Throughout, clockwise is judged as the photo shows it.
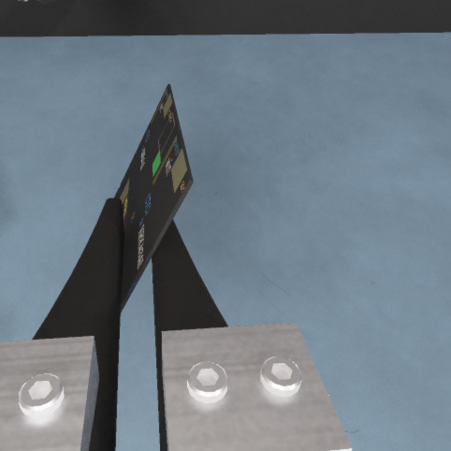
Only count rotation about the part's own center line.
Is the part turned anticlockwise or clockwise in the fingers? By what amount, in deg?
clockwise, 26.2 degrees
